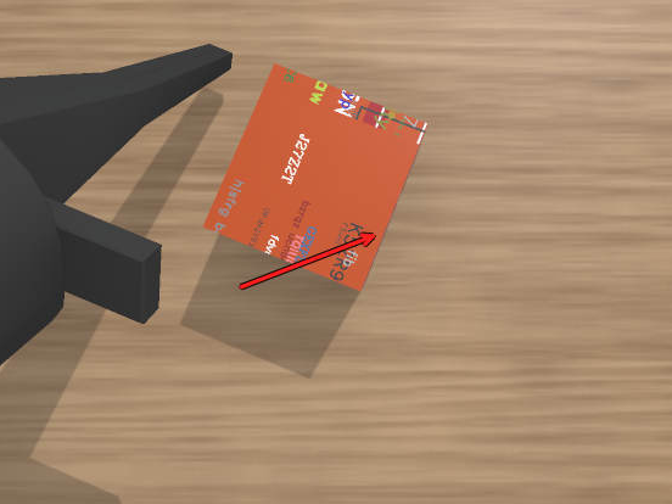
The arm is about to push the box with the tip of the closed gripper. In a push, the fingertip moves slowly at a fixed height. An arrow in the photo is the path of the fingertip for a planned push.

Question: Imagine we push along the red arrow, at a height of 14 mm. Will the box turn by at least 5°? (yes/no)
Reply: yes
